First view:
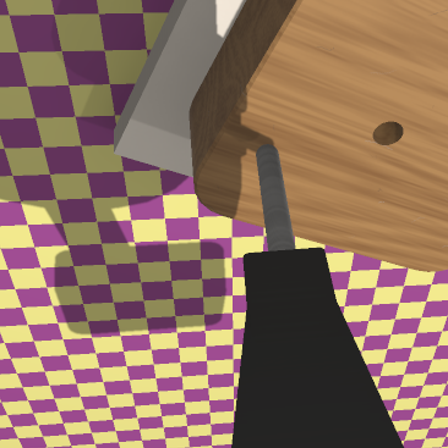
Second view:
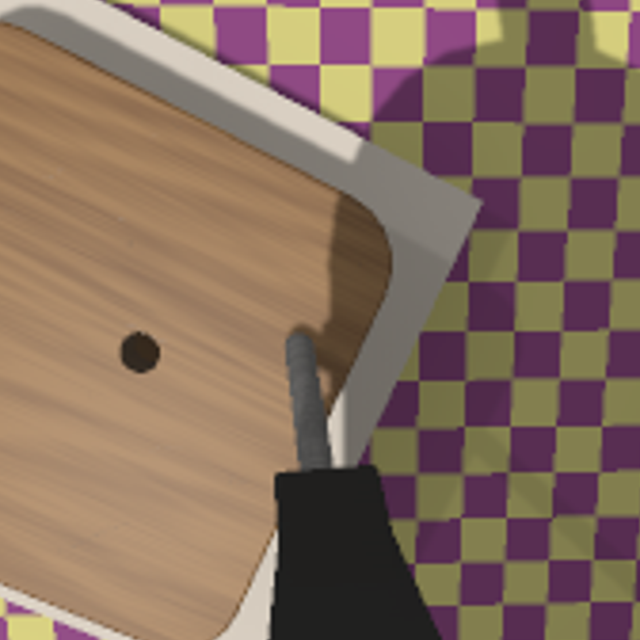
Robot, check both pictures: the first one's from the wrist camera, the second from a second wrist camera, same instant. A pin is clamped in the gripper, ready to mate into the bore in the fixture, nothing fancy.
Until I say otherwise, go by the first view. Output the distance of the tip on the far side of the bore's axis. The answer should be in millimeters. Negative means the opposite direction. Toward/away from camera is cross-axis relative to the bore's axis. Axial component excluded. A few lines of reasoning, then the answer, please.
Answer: Tip at (267, 154), bore at (388, 133)
Gap along the axis ≈ 3.8 mm
Pushed straight in, it lands at (265, 142)
Its miss has a component of 16.7 px closer to the camera
Scale that way ≈ 3.32 px/mm
Offset = 16.7 / 3.32 = 5.0 mm
So: -5.0
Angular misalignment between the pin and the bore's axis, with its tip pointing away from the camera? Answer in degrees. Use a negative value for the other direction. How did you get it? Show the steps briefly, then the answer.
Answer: If it were straight, the pin would be seen about 44° from end-on
It's seen about 24° from end-on
Its back end leans 44 - 24 = 20° closer to the camera, so its tip points farther from the camera
So: 20
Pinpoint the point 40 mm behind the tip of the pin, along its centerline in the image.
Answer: (281, 244)
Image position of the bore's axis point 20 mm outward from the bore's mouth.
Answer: (404, 198)
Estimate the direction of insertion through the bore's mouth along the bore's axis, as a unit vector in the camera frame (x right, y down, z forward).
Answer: [-0.12, -0.83, 0.54]
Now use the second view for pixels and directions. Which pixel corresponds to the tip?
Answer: (299, 345)
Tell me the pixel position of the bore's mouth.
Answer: (139, 352)
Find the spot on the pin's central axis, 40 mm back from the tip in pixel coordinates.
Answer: (315, 461)
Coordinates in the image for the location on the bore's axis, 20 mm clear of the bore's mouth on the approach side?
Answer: (124, 363)
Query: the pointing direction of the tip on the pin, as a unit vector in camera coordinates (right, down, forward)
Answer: [-0.10, -0.60, 0.79]
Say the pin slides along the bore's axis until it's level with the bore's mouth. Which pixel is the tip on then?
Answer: (298, 343)
